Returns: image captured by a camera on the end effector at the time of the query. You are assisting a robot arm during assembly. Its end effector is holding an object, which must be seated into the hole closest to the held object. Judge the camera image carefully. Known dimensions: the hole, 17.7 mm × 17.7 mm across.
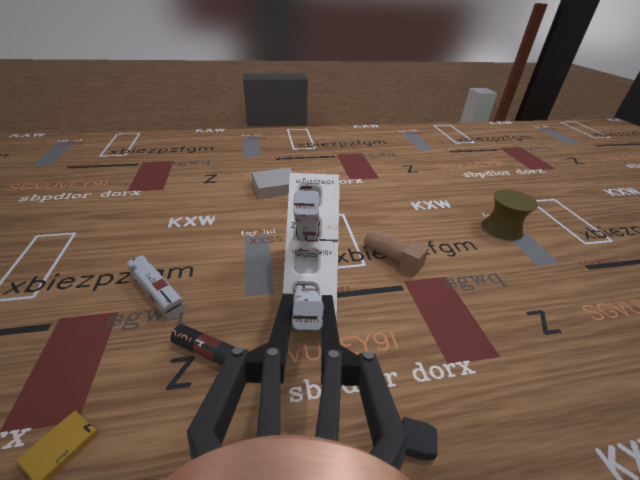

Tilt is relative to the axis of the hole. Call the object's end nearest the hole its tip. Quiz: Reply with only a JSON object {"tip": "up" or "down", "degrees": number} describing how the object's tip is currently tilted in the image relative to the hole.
{"tip": "up", "degrees": 11}

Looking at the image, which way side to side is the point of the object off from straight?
Left

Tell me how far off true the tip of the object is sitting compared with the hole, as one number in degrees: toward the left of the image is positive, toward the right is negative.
3°

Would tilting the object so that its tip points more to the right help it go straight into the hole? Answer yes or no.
yes
